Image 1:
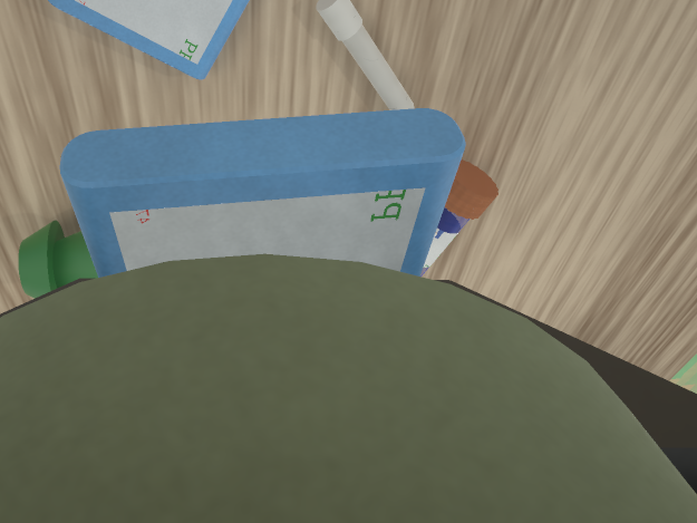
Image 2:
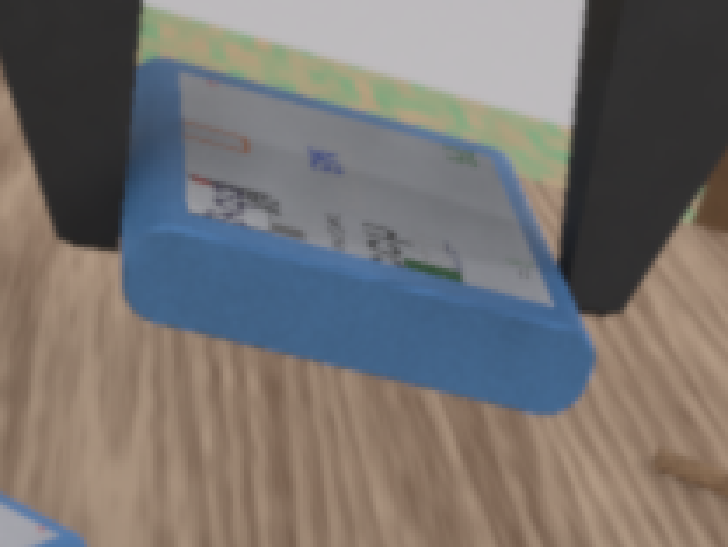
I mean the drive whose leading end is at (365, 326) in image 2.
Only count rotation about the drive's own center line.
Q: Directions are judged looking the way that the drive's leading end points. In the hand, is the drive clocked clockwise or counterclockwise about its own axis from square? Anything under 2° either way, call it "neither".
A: Counterclockwise

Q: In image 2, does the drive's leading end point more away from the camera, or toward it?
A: Toward
